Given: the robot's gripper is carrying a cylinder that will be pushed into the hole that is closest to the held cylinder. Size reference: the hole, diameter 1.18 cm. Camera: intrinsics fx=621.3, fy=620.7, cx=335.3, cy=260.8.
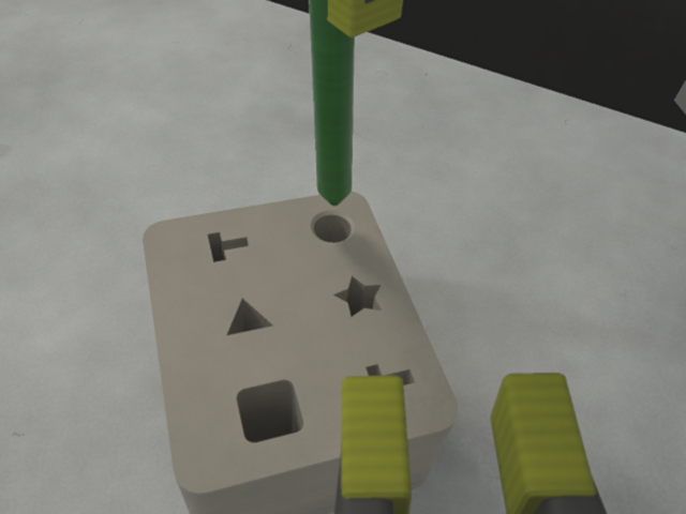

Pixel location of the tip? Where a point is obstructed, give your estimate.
(334, 202)
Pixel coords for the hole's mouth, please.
(332, 226)
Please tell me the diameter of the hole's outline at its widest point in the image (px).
38 px
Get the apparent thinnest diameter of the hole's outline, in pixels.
28 px
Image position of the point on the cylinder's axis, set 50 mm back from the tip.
(332, 55)
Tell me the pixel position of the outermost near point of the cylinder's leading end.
(334, 206)
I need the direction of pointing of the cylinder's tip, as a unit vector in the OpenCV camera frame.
[0.01, 0.62, 0.78]
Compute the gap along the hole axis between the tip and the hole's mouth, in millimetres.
9.9 mm
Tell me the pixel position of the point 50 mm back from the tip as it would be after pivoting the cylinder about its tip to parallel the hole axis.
(347, 54)
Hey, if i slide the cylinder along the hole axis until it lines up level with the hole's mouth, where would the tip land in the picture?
(332, 224)
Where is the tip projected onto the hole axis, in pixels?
(334, 204)
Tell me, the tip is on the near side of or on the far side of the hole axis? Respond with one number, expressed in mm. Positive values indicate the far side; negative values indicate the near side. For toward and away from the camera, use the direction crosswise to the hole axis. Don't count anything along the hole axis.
+0.8
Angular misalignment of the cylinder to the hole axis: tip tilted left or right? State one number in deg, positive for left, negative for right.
-3.9
